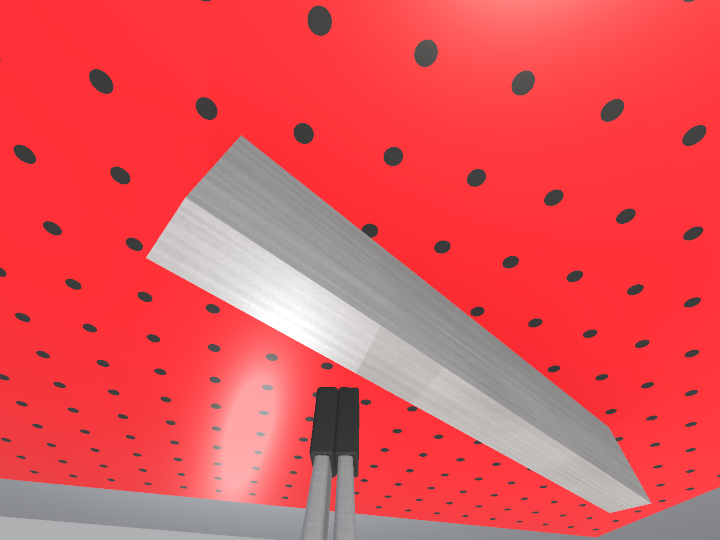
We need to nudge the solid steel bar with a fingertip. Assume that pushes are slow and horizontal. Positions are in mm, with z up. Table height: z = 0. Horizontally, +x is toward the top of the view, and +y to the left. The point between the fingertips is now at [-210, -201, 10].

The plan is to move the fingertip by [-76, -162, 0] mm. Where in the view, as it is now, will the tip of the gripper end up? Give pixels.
[660, 484]

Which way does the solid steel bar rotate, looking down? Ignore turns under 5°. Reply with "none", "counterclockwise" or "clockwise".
none
